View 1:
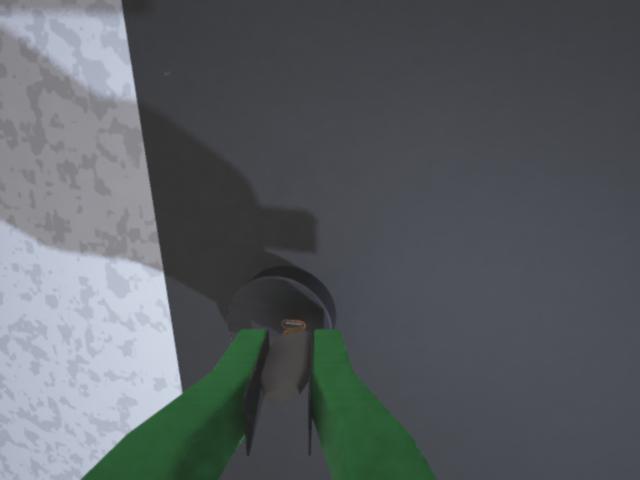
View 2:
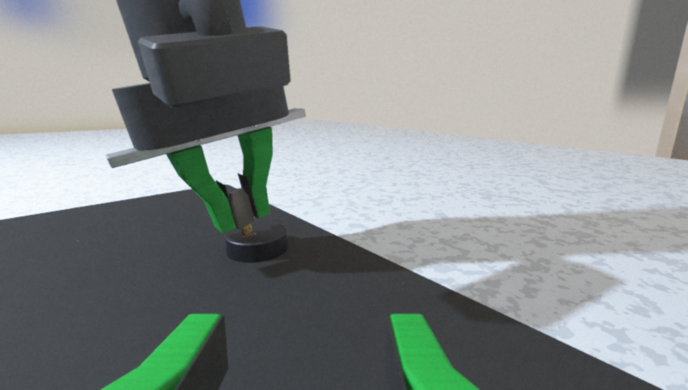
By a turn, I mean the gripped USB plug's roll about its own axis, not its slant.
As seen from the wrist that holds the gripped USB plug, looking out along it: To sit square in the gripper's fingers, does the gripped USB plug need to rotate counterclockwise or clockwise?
Clockwise
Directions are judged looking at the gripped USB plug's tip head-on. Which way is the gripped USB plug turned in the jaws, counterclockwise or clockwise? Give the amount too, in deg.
Clockwise, 17°
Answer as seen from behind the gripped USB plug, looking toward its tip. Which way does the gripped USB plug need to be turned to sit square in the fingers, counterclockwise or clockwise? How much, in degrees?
Clockwise, 17°
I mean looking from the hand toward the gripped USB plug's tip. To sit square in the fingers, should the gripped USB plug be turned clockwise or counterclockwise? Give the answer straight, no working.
Clockwise
